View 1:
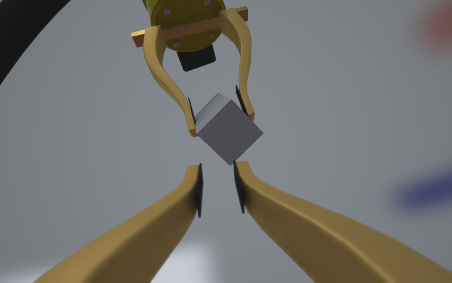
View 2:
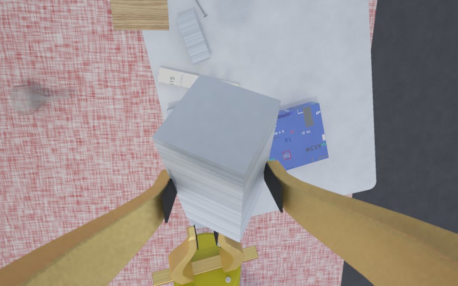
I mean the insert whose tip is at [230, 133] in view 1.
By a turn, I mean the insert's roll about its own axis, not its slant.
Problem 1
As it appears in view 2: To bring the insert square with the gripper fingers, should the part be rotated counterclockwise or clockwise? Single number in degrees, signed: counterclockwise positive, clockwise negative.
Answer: 30
